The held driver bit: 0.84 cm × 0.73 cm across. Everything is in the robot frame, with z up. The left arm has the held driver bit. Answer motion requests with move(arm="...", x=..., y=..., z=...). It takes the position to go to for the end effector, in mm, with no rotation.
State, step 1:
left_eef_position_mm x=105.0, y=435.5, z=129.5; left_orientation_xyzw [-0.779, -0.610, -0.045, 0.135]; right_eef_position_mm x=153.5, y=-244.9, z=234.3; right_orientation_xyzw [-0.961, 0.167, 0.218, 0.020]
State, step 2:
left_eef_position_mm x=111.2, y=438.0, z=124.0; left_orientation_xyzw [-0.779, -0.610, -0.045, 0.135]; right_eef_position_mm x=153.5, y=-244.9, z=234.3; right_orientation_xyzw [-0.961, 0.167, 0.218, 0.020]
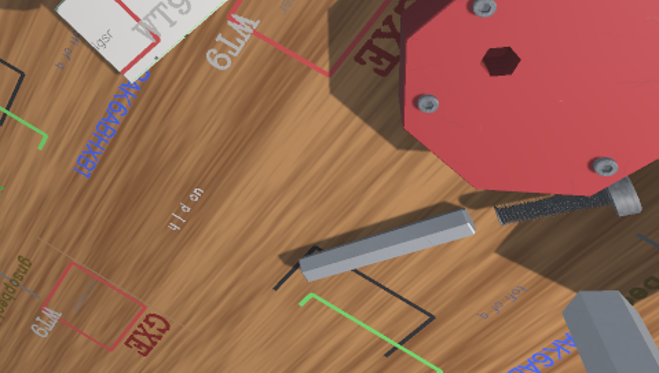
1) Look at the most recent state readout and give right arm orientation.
[-0.961, 0.167, 0.218, 0.020]
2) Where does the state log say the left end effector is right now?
x=111.2, y=438.0, z=124.0
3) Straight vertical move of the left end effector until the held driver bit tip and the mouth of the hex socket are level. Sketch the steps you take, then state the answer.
Now at x=111.2, y=438.0, z=124.0
Move by x=0.0, y=0.0, z=-78.4
x: 111.2 + 0.0 = 111.2
y: 438.0 + 0.0 = 438.0
z: 124.0 - 78.4 = 45.6
=> move(arm="left", x=111.2, y=438.0, z=45.6)
